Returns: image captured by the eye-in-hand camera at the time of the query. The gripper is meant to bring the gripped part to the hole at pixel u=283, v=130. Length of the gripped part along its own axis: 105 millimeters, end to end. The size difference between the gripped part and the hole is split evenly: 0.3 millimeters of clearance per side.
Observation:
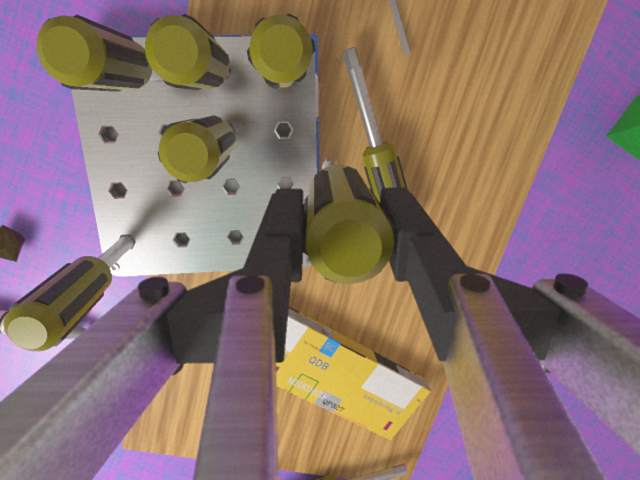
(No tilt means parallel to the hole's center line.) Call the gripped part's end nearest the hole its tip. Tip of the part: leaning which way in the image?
Right
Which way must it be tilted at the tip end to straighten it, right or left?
left
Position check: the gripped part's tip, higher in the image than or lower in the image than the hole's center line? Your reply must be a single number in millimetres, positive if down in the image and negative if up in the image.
+12.4
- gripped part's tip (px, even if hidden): (330, 165)
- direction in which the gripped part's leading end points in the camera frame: [-0.01, -0.32, 0.95]
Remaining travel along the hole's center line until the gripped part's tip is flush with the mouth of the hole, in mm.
Hard to tell from nearly end-on: roughly 23 to 47 mm. A look from the side would settle it.
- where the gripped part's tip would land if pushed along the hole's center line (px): (321, 153)
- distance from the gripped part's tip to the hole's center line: 23.6 mm
